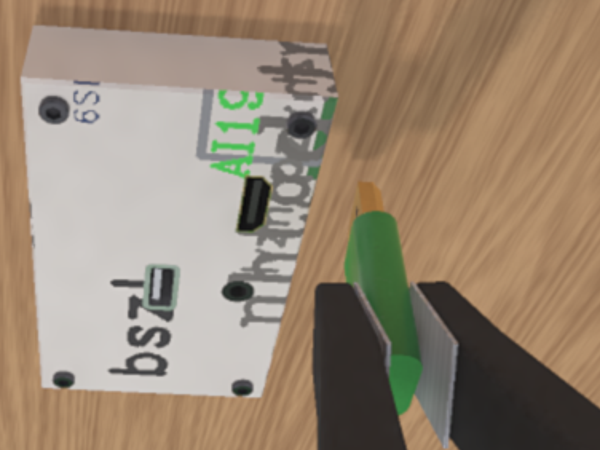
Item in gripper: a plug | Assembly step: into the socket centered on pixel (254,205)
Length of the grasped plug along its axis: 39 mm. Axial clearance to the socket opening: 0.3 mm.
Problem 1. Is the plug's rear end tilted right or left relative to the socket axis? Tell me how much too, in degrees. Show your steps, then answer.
Tip at (364, 207)
30 mm back along its center line: (383, 338)
If it were straight, that would be at (392, 338)
The difference has a component of 9.6 px left
At about 6.28 px/mm, that's 9.6 / 6.28 = 1.5 mm
Its rear end leans asin(1.5 / 30) = 3° that way, so its tip points right
So: Left, 3°
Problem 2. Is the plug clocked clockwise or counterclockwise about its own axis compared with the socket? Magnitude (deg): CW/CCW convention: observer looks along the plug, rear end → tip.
Counterclockwise, 4°
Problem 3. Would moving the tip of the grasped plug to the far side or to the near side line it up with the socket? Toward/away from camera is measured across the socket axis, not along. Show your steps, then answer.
Tip at (364, 207), socket at (254, 205)
Gap along the axis ≈ 0.3 mm
Pushed straight in, it lands at (364, 206)
Its miss has a component of 17.3 px to the far side
Scale that way ≈ 3.72 px/mm
Offset = 17.3 / 3.72 = 4.7 mm
So: Near side
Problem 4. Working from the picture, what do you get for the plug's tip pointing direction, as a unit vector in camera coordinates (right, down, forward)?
[0.06, -0.69, 0.72]
